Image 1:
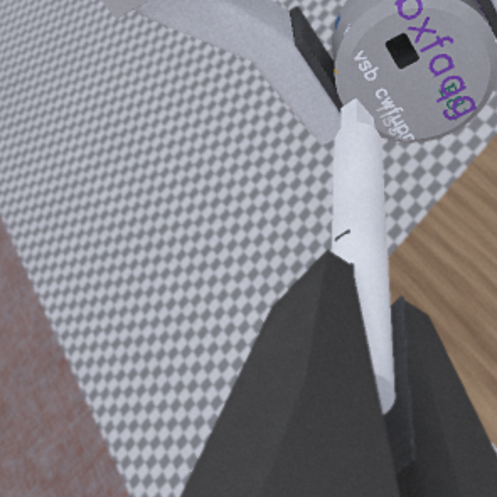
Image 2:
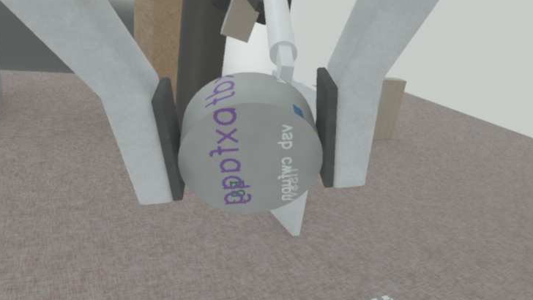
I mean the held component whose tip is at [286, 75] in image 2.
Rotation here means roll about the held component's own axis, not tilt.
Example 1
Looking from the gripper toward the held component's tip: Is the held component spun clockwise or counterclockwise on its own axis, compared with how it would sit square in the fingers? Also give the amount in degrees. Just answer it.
13 degrees clockwise
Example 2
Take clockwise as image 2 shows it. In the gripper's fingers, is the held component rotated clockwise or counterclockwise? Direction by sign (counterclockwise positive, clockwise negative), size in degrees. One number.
13
